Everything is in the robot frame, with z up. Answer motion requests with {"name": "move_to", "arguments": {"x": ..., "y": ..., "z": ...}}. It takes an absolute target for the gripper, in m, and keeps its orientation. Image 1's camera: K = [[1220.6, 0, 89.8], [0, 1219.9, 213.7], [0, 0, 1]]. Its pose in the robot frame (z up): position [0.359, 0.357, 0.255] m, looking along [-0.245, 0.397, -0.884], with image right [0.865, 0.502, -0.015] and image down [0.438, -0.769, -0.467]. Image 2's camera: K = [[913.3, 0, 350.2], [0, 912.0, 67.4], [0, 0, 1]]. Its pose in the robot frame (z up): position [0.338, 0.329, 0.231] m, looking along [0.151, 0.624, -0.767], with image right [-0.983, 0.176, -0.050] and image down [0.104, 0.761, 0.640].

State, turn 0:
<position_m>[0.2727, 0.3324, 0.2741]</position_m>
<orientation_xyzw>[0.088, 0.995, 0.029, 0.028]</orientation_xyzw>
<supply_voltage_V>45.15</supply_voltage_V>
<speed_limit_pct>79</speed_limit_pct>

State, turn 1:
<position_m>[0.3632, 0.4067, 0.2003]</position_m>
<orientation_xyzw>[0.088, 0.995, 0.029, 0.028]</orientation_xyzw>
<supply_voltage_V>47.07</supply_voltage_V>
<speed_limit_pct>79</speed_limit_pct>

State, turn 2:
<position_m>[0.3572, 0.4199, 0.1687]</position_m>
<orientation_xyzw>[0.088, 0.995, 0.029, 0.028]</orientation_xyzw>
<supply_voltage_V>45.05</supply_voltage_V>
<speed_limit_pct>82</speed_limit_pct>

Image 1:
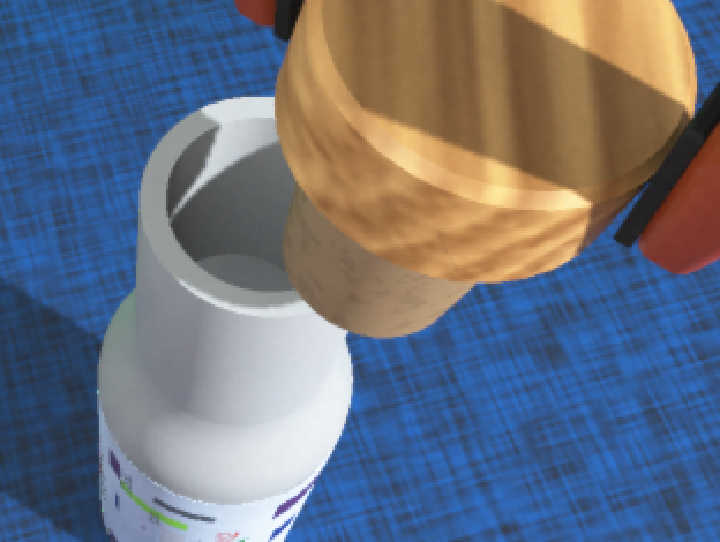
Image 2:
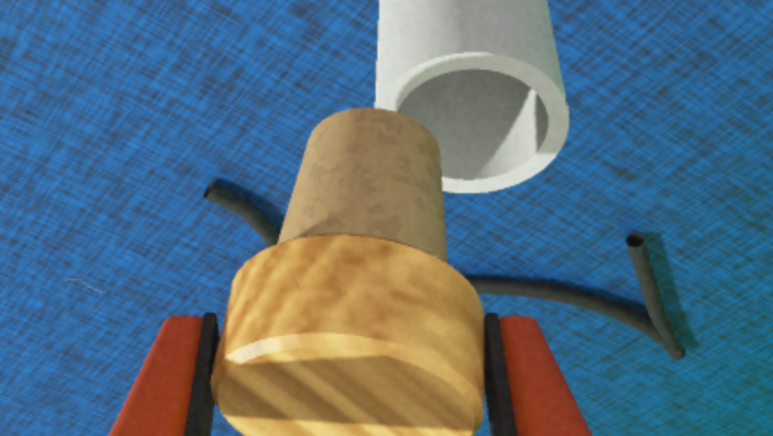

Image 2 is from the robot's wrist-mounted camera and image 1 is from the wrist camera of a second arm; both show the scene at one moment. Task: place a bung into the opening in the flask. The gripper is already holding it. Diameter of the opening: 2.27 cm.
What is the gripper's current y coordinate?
0.4199

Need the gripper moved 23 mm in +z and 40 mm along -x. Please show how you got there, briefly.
Now at [0.3572, 0.4199, 0.1687]
Move by [-0.0400, 0.0000, 0.0230]
x: 0.3572 - 0.0400 = 0.3172
y: 0.4199 + 0.0000 = 0.4199
z: 0.1687 + 0.0230 = 0.1917
Final answer: {"name": "move_to", "arguments": {"x": 0.3172, "y": 0.4199, "z": 0.1917}}

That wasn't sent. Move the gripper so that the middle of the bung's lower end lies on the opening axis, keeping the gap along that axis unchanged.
{"name": "move_to", "arguments": {"x": 0.3437, "y": 0.4248, "z": 0.1687}}

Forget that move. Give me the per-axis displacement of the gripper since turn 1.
[-0.0060, 0.0132, -0.0316]
